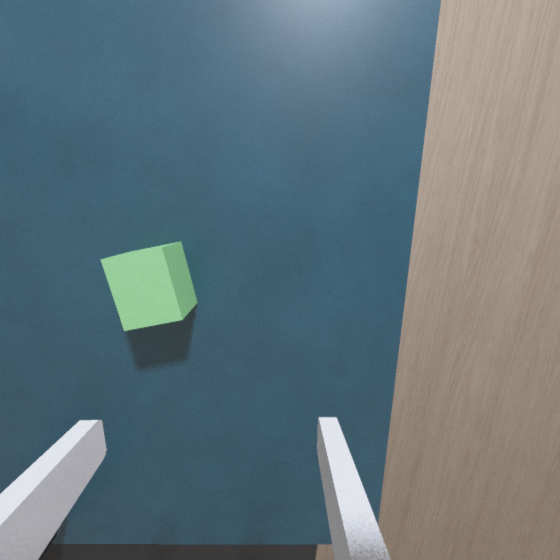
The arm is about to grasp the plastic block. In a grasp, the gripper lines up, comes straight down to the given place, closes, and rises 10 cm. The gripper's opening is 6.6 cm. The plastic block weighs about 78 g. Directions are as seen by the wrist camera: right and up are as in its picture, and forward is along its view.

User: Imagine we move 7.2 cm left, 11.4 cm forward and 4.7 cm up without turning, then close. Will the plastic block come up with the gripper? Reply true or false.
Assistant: true

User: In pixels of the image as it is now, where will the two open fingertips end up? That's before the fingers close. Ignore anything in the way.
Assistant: (97, 281) and (193, 281)

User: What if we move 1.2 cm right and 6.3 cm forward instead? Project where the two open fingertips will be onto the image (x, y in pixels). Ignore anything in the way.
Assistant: (198, 371) and (325, 370)

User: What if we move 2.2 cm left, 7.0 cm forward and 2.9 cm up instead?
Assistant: (138, 315) and (260, 314)
